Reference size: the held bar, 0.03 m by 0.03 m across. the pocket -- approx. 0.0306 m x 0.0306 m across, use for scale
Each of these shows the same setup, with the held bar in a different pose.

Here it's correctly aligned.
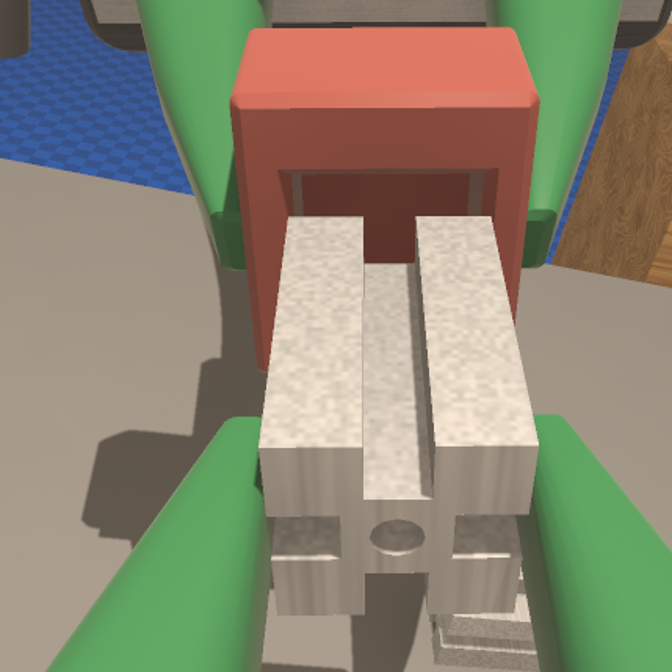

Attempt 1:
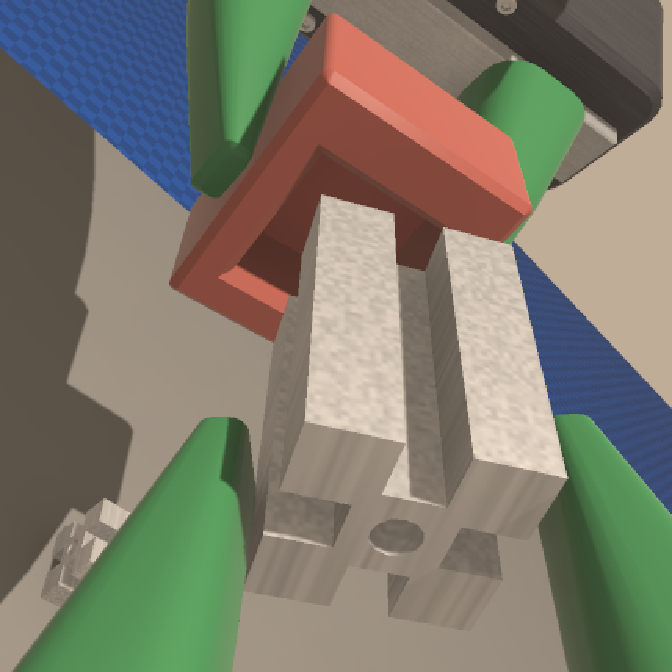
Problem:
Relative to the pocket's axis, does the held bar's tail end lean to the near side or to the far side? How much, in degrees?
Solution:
far side, 0.1 deg

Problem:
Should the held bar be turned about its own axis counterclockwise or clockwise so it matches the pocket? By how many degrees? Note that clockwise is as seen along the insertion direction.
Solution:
clockwise, 18.7 deg

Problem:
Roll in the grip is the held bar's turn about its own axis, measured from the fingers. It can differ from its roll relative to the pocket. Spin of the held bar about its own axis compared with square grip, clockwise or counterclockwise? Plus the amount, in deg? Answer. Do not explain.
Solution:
clockwise, 17.6 deg

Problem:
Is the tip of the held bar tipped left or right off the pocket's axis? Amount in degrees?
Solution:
0.0 deg

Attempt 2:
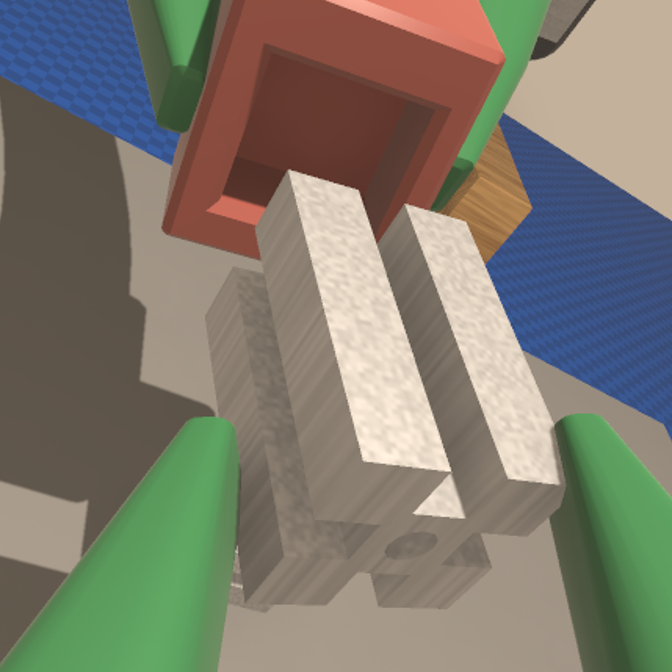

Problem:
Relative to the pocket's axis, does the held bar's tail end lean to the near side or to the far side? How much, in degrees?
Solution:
far side, 9.4 deg

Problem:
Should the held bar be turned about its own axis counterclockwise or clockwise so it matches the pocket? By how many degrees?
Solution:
counterclockwise, 5.7 deg

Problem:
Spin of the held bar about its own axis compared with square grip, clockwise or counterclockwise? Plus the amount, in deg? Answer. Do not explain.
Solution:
clockwise, 29.6 deg

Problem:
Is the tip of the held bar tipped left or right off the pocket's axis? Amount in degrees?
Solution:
left, 7.7 deg

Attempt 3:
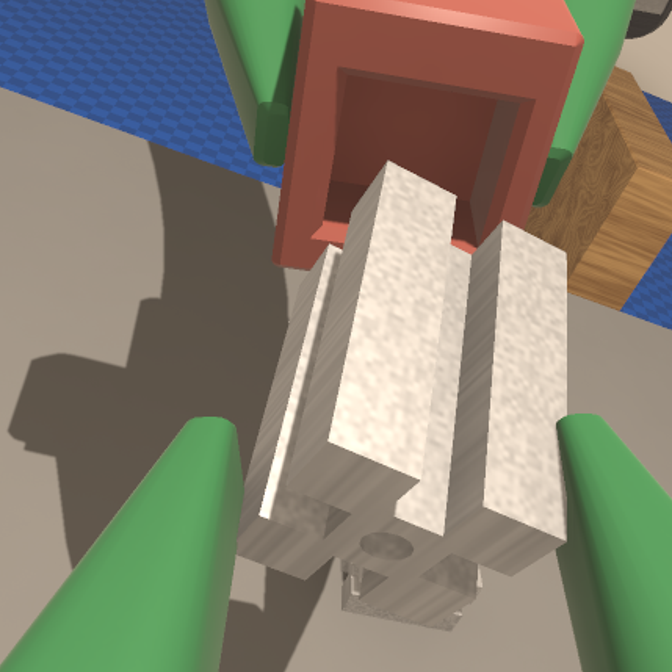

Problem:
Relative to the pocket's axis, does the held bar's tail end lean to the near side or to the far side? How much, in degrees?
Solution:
far side, 8.9 deg

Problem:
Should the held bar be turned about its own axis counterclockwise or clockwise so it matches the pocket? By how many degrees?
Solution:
counterclockwise, 18.5 deg

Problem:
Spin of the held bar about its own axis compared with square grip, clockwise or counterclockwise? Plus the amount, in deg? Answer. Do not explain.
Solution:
clockwise, 27.9 deg

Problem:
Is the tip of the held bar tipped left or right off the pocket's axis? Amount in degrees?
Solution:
right, 9.6 deg
